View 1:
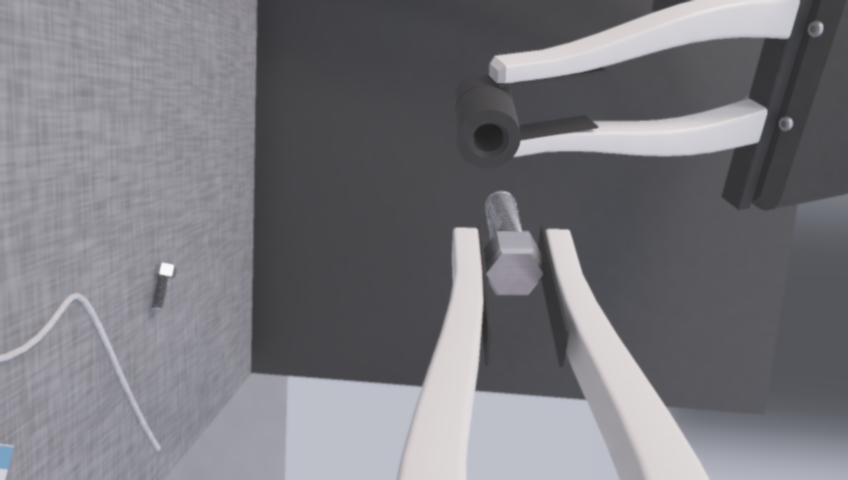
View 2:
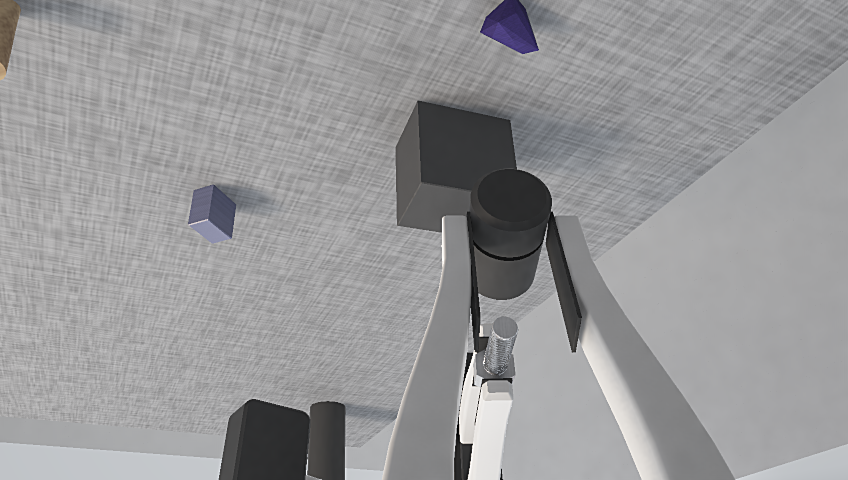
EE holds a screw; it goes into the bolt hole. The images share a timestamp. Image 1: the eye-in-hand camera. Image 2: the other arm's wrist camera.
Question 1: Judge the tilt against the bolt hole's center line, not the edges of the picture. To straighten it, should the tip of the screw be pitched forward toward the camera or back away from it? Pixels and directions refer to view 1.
The tip should be pitched forward toward the camera.
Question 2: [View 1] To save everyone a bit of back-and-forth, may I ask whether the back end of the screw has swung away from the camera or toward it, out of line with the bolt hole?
Toward
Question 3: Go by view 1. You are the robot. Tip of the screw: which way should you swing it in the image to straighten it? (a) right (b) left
a
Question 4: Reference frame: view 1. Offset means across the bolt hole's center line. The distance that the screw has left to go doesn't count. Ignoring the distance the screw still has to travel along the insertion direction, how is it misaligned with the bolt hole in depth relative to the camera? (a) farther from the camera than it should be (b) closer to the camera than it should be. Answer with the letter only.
a
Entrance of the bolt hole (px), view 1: (488, 139)
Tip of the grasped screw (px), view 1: (500, 204)
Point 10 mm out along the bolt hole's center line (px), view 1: (491, 155)
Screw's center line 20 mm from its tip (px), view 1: (508, 245)
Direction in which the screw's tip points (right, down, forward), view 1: [-0.01, -0.53, 0.85]
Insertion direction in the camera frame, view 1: [0.01, -0.56, 0.83]
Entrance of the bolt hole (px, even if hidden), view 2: (499, 269)
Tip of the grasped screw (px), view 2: (505, 327)
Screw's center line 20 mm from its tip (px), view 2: (496, 359)
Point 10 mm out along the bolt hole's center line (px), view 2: (495, 289)
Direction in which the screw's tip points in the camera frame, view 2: [0.04, -0.60, -0.80]
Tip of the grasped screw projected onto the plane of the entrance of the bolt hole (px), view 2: (516, 273)
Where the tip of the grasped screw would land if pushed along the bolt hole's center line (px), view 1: (492, 153)
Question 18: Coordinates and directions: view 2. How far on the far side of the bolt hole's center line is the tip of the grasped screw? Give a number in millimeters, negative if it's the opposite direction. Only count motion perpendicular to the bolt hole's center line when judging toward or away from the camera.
0
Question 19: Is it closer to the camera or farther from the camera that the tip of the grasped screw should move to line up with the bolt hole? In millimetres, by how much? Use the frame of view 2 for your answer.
0 mm
